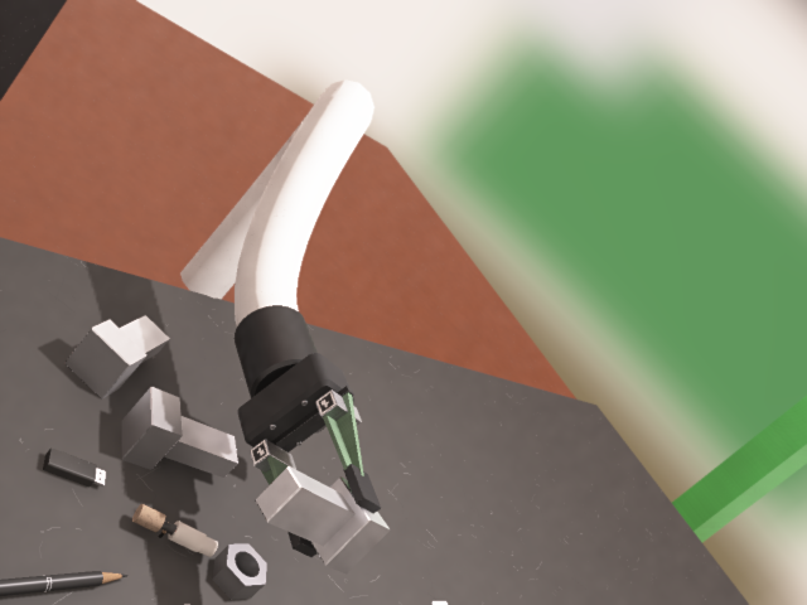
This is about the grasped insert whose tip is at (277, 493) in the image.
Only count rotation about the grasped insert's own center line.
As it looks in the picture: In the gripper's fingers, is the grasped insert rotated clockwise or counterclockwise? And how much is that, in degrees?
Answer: 12° counterclockwise
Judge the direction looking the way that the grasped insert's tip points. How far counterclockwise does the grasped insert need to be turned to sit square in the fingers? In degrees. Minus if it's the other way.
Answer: 12
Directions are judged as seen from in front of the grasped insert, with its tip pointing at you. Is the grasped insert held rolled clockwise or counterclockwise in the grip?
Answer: Counterclockwise
